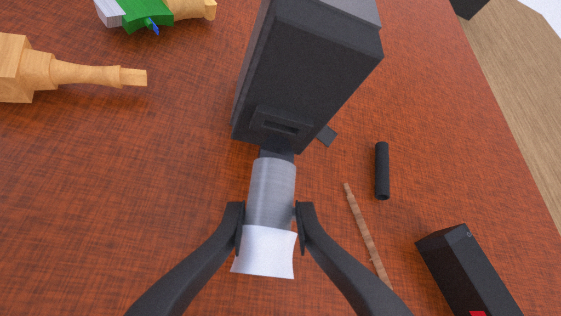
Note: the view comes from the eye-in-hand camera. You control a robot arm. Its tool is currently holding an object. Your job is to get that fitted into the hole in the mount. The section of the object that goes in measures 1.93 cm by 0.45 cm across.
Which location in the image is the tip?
[278, 136]

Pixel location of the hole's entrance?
[280, 128]

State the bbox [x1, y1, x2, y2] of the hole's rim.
[262, 120, 299, 134]

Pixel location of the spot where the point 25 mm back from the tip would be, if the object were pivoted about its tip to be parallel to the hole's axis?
[276, 176]

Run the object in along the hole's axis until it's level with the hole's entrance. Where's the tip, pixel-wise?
[278, 132]

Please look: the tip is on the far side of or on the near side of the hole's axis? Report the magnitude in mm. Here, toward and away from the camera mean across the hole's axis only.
4.5 mm to the far side

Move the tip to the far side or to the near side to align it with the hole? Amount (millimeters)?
4.5 mm to the near side

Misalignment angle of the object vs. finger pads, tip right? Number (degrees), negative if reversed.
7

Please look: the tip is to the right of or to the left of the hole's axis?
left

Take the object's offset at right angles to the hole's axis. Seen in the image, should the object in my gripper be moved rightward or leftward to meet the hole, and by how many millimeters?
Rightward, 1.0 mm

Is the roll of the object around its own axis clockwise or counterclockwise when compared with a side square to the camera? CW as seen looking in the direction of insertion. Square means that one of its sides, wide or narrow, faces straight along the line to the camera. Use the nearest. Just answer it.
clockwise

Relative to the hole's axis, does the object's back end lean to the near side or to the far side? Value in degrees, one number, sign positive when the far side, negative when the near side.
6

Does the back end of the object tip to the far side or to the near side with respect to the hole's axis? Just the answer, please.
far side

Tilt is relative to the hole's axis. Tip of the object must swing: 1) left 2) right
1

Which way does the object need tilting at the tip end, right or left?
Left

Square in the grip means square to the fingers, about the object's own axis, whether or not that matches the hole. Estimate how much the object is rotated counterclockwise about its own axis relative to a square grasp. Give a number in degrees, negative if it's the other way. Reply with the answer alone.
-20
